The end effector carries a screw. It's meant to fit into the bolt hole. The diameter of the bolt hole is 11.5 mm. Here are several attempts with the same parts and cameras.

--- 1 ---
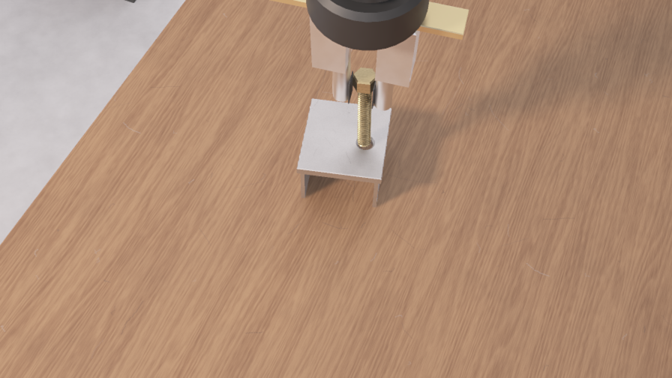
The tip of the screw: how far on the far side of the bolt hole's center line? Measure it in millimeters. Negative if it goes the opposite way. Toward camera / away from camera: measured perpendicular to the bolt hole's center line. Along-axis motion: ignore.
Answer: -1.3

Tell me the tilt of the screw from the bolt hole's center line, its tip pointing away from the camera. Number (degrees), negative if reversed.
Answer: -3

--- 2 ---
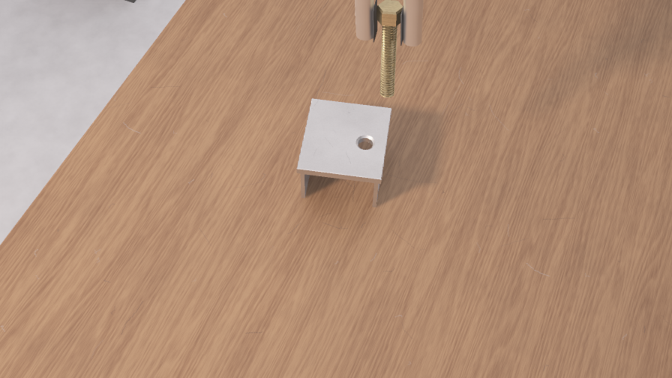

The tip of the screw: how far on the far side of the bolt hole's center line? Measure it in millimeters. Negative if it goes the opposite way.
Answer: -8.1

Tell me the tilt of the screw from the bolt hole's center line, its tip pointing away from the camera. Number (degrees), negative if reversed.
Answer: -10

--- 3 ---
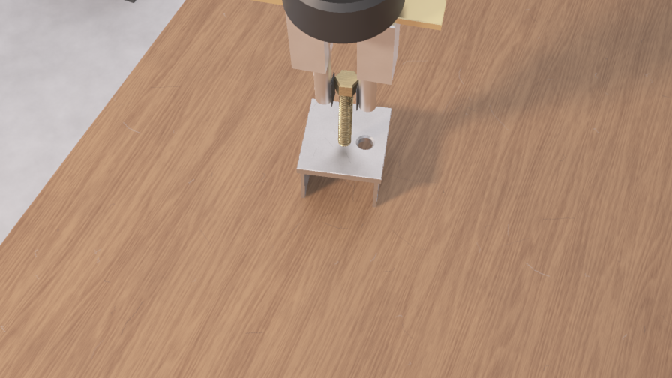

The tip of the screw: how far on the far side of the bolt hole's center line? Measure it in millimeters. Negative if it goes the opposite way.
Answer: -4.7

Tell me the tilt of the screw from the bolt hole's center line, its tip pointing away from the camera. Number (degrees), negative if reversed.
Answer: 0

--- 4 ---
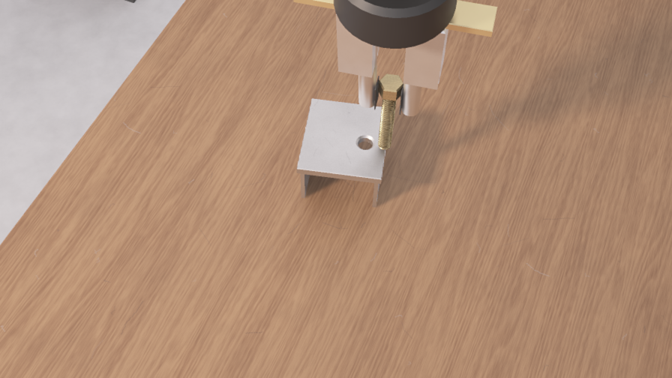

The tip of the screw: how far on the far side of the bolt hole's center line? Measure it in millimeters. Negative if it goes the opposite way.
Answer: -2.7

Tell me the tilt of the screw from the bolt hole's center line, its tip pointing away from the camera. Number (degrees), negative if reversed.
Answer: +1

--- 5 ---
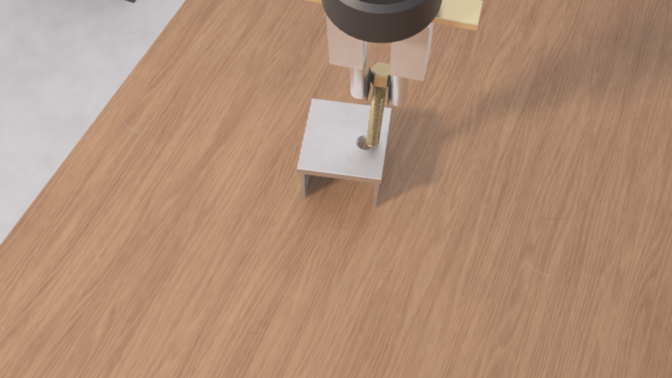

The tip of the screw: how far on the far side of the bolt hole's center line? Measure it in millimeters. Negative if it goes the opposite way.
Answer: -0.7

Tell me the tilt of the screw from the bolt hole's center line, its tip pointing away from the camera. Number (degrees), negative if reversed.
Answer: -9

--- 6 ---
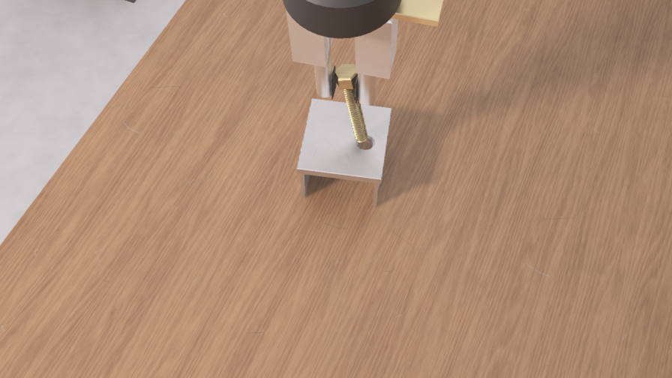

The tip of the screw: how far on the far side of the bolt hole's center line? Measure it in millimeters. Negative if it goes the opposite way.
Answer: +1.3

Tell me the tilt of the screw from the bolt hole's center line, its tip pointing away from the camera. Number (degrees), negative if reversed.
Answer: -2

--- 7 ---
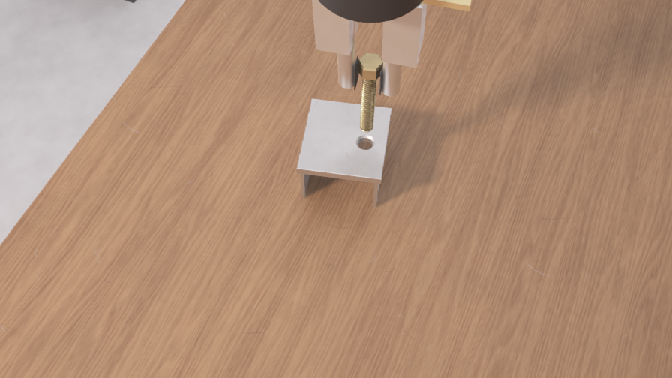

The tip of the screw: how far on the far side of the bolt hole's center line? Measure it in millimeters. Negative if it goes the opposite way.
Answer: 0.0

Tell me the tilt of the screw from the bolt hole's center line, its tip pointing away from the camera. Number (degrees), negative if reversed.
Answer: 0

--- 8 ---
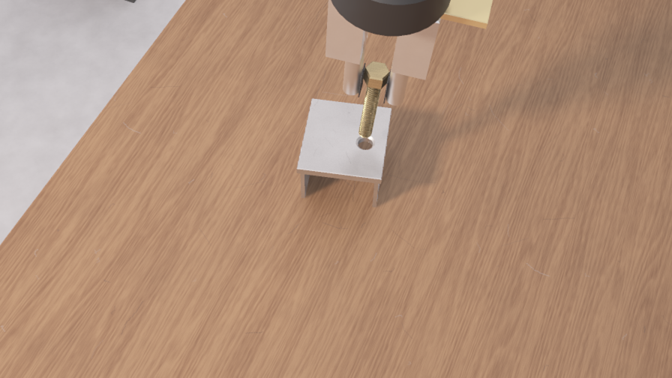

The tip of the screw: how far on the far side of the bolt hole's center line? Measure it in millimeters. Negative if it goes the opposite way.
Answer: -3.4

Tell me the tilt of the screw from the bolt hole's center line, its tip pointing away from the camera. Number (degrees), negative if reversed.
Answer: +1
